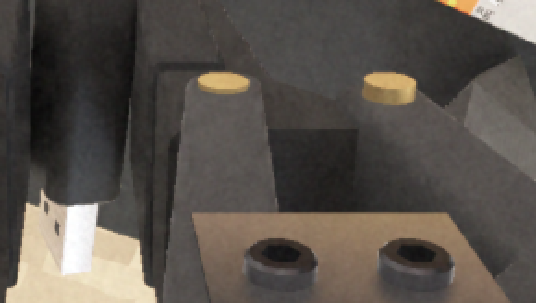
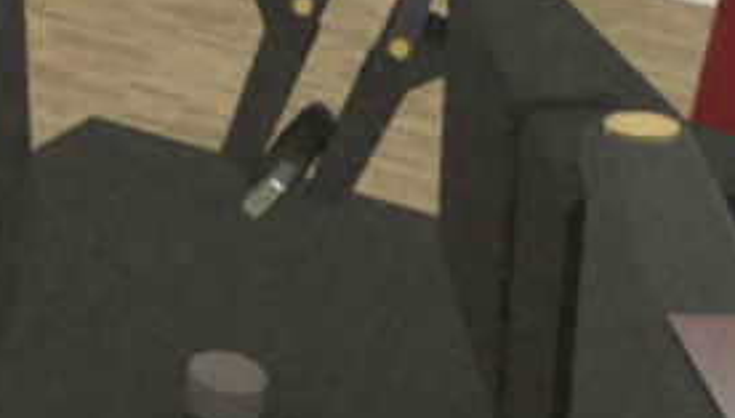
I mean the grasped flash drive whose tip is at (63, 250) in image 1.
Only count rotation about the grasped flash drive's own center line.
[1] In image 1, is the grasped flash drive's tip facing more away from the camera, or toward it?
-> Away
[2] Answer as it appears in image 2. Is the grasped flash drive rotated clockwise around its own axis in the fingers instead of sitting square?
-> Yes
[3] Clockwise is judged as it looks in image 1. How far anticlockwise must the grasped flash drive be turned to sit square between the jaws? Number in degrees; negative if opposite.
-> -18
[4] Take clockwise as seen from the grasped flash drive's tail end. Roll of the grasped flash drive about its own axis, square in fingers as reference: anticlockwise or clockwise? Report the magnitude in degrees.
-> Anticlockwise, 18°
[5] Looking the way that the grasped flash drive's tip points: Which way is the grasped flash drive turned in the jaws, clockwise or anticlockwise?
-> Anticlockwise
